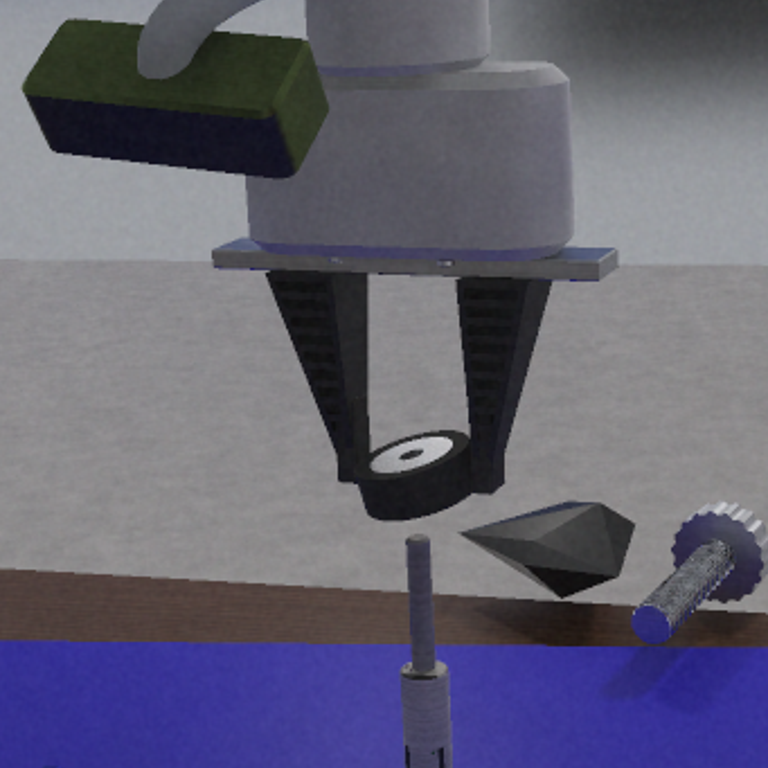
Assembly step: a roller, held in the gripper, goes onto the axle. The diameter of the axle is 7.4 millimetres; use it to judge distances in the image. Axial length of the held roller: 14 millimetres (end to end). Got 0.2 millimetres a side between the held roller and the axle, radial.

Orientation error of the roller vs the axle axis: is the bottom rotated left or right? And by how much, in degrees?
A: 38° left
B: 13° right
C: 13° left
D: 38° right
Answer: B
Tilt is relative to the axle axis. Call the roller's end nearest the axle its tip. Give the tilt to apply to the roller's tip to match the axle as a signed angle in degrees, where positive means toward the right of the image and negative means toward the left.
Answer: -13°
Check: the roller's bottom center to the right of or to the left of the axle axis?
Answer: Right
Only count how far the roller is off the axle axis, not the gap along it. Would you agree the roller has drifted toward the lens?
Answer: Yes
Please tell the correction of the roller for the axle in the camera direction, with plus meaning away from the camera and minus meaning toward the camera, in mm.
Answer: +3.8 mm
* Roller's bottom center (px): [424, 496]
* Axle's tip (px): [417, 537]
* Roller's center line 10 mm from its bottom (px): [414, 465]
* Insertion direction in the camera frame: [0.05, 0.98, 0.20]
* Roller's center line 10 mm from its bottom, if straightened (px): [422, 464]
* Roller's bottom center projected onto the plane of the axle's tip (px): [426, 540]
